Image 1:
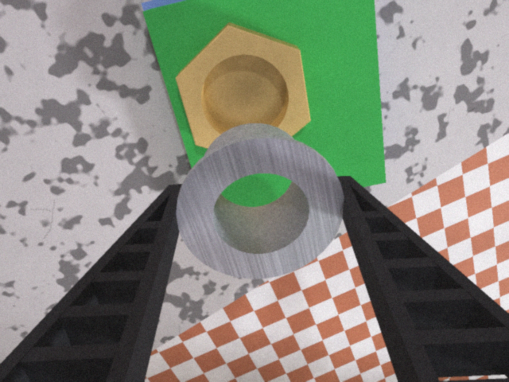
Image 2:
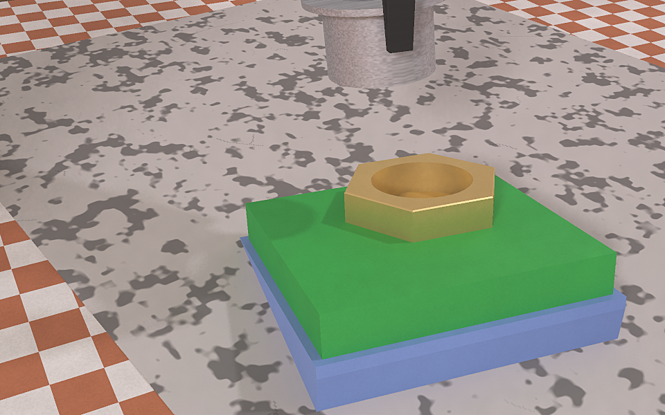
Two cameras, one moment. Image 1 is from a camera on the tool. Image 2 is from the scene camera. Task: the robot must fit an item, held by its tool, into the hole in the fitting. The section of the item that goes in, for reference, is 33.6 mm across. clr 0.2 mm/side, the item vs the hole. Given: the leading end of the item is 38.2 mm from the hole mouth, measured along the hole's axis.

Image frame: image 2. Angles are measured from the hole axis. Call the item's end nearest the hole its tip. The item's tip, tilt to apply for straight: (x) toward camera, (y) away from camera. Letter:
x
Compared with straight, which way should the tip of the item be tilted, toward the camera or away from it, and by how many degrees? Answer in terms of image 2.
Toward the camera, 4°
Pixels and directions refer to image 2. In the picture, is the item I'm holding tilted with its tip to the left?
No
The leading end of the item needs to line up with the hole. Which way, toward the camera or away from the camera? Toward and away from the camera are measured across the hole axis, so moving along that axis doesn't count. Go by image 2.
Away
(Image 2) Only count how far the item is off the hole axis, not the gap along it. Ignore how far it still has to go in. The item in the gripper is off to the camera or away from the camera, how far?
To the camera, 4.9 mm.
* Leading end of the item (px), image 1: [253, 172]
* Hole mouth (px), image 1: [245, 100]
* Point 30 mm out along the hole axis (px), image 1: [245, 125]
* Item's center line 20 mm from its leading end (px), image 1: [259, 206]
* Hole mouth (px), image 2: [421, 179]
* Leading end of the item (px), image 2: [381, 70]
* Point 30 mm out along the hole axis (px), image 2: [421, 91]
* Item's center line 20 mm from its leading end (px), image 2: [377, 6]
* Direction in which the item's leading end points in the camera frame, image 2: [0.09, 0.89, 0.44]
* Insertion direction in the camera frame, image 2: [0.05, 0.92, 0.38]
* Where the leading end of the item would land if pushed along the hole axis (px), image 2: [384, 185]
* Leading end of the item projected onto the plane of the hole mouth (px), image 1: [251, 132]
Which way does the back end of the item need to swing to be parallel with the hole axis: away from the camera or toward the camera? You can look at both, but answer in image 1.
Toward
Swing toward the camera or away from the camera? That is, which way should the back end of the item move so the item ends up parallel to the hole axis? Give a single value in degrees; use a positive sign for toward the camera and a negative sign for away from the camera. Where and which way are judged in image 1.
3
